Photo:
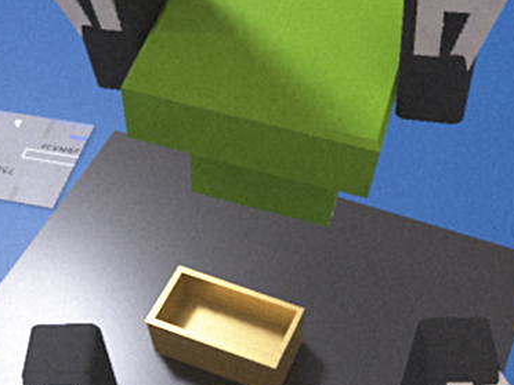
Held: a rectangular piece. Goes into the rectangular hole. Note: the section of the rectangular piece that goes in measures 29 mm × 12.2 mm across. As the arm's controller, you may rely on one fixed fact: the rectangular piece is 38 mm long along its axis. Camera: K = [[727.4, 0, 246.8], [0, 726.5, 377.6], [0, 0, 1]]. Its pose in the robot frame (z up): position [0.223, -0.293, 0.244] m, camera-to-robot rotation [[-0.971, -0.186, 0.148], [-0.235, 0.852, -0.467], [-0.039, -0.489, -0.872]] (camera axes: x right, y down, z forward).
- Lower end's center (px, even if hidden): (267, 189)
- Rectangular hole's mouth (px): (225, 314)
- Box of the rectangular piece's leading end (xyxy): [195, 155, 337, 226]
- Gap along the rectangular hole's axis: 40.3 mm
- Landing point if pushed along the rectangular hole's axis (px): (269, 302)
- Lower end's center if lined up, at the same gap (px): (212, 204)
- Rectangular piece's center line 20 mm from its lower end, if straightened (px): (265, 112)
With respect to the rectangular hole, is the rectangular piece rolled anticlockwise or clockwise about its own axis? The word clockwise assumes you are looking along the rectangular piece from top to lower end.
Anticlockwise
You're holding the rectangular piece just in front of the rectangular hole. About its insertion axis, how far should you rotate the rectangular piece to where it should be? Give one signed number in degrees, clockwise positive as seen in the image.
+8°
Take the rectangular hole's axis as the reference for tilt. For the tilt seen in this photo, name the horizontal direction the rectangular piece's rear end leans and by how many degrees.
Right, 5°
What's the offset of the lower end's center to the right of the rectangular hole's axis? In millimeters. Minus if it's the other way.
11.5
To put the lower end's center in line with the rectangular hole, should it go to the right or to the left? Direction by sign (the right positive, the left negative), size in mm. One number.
-11.5
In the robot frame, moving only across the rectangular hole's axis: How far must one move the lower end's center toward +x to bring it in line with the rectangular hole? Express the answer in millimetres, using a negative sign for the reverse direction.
10.2
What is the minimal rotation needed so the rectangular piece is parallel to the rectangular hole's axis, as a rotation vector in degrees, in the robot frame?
[1, 5, 0]
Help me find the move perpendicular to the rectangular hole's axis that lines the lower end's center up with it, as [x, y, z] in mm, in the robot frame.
[10.2, 6.2, 0.0]
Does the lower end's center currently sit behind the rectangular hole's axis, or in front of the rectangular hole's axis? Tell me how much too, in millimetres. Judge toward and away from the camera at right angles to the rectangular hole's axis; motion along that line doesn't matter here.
3.0 mm behind
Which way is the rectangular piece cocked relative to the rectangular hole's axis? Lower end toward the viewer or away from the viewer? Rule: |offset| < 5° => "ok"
ok
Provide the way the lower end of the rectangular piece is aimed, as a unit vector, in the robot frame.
[0.09, -0.02, -1.00]
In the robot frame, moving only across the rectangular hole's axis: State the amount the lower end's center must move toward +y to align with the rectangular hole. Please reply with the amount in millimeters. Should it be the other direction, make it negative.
6.2
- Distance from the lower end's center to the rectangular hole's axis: 11.9 mm
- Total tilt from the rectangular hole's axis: 5°
